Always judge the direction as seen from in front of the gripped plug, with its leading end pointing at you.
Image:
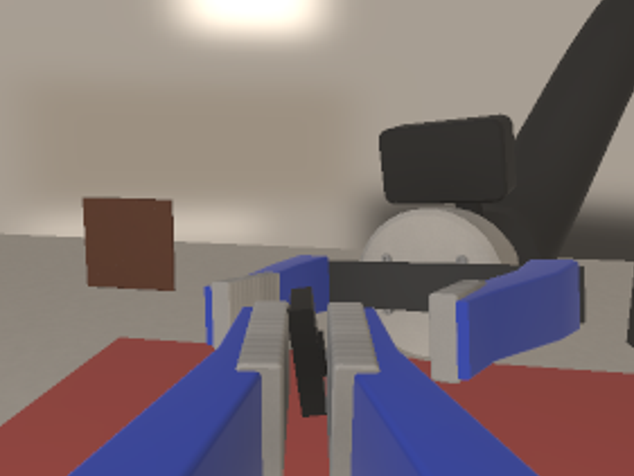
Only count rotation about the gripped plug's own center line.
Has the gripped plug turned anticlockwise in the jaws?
No
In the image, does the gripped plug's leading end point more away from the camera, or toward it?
Away
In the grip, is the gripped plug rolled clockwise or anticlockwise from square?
Clockwise
